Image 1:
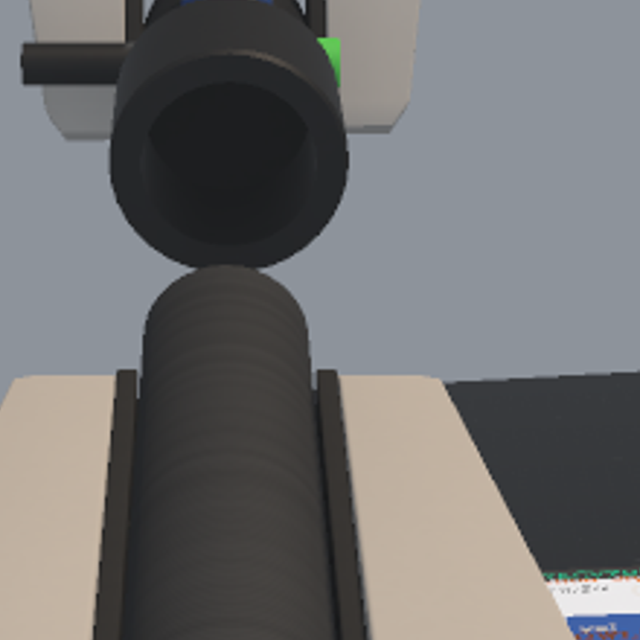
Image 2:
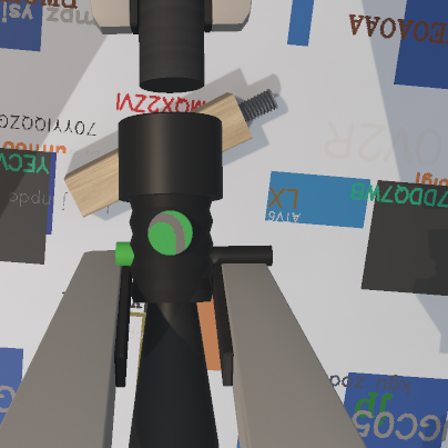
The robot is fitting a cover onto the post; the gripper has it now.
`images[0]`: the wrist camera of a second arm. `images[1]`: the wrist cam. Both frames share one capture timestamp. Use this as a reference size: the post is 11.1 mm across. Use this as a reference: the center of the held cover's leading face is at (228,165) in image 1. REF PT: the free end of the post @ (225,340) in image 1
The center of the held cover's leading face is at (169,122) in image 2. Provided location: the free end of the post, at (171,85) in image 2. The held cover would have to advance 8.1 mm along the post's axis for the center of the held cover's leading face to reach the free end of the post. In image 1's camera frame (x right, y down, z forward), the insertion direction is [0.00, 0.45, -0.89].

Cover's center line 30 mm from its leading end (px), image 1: (225,29)

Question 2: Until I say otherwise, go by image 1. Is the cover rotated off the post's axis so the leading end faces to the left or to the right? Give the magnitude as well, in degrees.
0°

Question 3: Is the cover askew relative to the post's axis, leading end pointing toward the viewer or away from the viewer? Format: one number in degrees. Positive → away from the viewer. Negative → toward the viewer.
0
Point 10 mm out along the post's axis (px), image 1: (225,279)
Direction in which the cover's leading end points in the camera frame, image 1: [0.00, 0.45, -0.89]
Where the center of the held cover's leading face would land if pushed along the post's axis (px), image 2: (169,71)

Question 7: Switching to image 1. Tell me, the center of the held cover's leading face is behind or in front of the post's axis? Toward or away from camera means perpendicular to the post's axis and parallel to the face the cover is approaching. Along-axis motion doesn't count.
In front

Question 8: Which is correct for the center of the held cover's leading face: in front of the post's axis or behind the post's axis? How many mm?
In front, 9.4 mm
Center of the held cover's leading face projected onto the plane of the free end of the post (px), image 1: (229,211)

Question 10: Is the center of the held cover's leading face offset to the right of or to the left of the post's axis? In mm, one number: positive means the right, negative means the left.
+0.4

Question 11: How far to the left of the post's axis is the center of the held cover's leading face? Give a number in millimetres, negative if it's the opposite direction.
-0.4
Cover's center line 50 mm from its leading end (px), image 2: (173,439)
